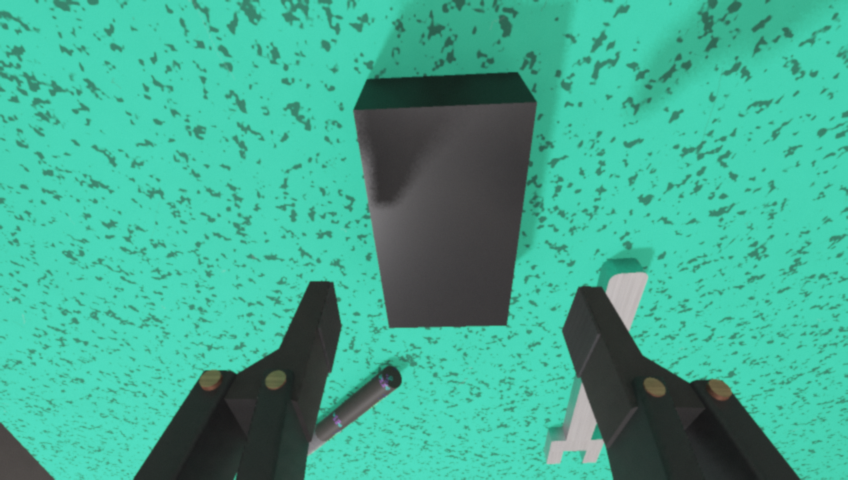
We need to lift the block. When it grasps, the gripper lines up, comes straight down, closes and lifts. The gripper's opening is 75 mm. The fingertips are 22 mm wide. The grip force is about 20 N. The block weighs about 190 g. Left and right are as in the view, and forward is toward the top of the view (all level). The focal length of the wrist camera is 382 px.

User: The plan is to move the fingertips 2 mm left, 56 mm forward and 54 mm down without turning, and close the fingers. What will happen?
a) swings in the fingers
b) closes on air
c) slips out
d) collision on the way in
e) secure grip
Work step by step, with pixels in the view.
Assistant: Open fingertips: (339, 75) and (557, 80)
Their height above the table: 17 mm
Way in: clear.
The fingers overlap it by 17 mm from their tips.
Width at the pads: 57 mm
Once gripped, the pads press on it head-on.
Weight: about 190 g
Center of mass: (444, 216), 53 mm horizontally from the middle of where it's gripped
The pads can hold that.
Answer: e
